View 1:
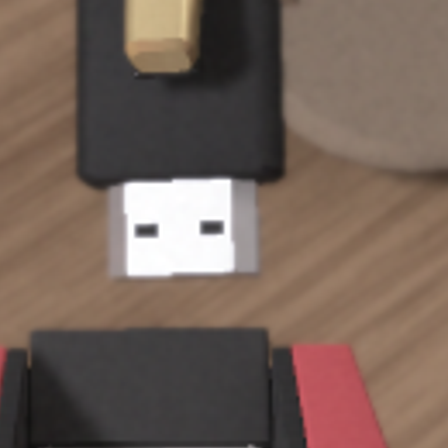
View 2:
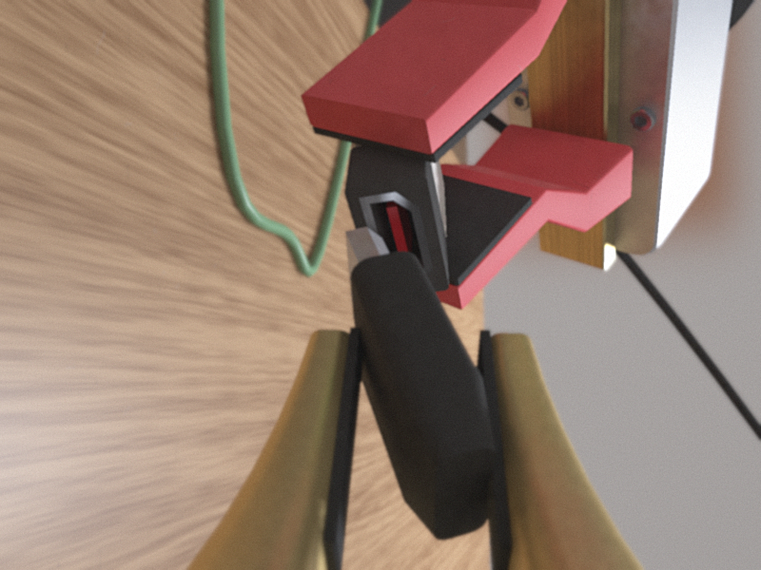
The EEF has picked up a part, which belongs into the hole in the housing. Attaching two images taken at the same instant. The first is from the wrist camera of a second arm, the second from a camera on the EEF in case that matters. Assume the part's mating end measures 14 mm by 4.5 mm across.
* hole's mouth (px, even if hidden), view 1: [149, 352]
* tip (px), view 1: [183, 277]
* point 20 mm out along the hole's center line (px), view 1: [148, 154]
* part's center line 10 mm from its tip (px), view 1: [181, 172]
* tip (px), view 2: [365, 271]
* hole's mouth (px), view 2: [399, 242]
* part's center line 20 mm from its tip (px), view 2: [414, 385]
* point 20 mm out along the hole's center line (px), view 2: [396, 351]
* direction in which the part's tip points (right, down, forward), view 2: [-0.27, -0.61, 0.74]
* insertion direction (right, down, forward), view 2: [0.04, -0.68, 0.73]
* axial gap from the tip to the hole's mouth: 9 mm
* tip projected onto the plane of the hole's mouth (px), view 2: [369, 228]
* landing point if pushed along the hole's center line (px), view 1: [185, 366]
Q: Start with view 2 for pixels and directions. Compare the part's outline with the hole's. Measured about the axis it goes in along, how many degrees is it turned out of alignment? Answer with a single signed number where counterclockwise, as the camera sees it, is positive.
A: -10.7 degrees
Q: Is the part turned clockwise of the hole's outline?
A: Yes.
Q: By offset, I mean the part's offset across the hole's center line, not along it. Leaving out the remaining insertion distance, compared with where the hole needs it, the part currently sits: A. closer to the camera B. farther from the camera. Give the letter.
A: A
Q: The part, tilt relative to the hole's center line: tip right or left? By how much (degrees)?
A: left, 18.1 deg
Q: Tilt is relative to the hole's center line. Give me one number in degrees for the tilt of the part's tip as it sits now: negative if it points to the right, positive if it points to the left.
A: +18.1°
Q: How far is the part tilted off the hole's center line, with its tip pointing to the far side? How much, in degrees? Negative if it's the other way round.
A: 4.5
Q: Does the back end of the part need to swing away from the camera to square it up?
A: Yes
